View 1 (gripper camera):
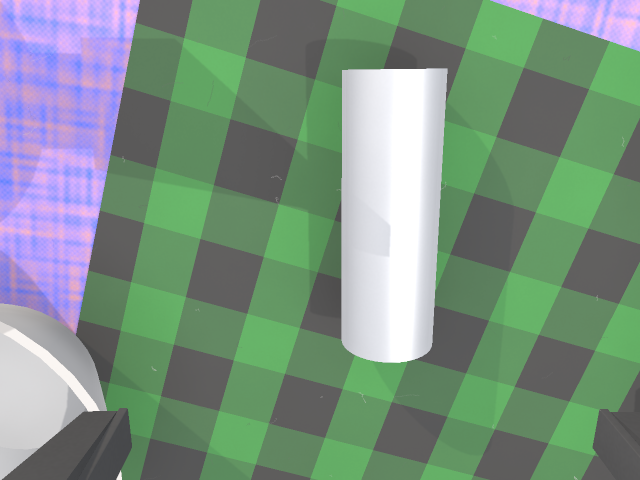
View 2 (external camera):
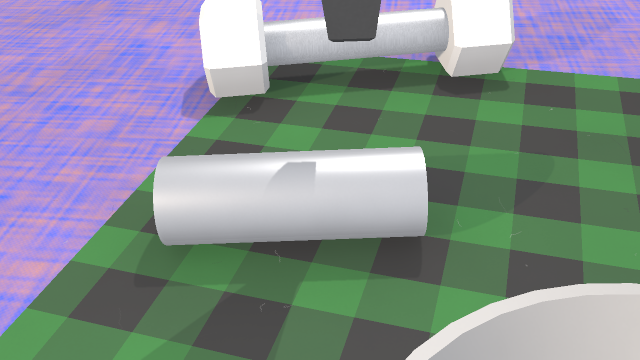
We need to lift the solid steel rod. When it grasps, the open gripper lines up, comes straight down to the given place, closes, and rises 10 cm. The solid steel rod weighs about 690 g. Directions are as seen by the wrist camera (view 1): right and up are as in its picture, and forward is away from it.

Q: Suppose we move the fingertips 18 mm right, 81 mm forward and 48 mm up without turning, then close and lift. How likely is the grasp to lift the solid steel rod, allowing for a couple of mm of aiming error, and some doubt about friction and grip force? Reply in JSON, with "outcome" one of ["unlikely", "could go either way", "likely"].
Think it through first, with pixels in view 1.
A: Open fingertips: (260, 213) and (529, 214)
Their height above the table: 16 mm
Way in: clear.
The fingers overlap it by 18 mm from their tips.
Width at the pads: 33 mm
Once gripped, the pads press on it head-on.
Weight: about 690 g
Center of mass: (389, 214), 0 mm horizontally from the middle of where it's gripped
The pads can hold that.
Answer: {"outcome": "likely"}

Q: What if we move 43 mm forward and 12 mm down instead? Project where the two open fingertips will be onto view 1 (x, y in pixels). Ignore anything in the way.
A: (183, 418) and (518, 419)

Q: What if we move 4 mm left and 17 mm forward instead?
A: (137, 402) and (540, 403)
